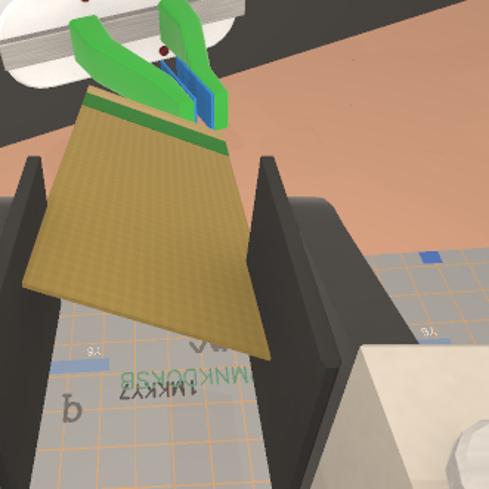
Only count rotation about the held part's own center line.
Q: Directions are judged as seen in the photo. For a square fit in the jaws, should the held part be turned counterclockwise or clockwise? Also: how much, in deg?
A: counterclockwise, 21 degrees
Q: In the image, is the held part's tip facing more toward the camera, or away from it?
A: away
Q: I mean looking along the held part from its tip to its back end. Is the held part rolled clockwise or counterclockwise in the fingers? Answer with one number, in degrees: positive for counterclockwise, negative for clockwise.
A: +21
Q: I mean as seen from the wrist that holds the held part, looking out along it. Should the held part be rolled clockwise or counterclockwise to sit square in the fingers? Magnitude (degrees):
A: counterclockwise, 21 degrees
